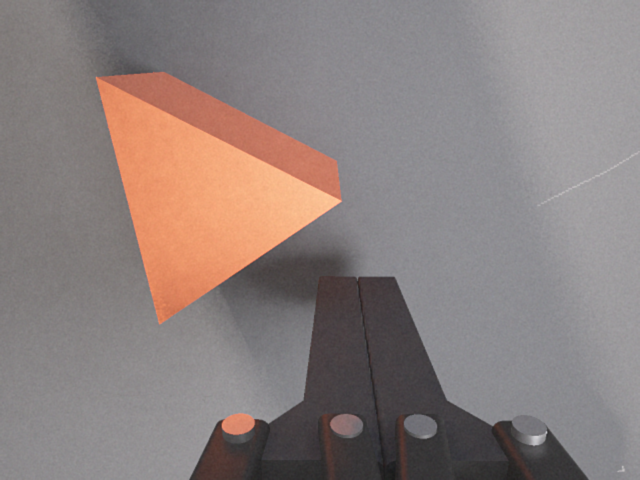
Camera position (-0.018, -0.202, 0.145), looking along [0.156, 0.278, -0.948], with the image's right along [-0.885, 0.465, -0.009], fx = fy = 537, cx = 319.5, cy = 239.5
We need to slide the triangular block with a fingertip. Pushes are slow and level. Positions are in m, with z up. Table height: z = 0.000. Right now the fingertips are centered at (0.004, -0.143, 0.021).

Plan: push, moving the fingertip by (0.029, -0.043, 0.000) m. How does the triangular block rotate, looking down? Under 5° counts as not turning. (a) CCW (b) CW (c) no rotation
b

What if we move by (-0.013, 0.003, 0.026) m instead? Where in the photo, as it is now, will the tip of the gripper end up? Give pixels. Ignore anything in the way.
(425, 354)

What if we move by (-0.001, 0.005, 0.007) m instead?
(372, 340)
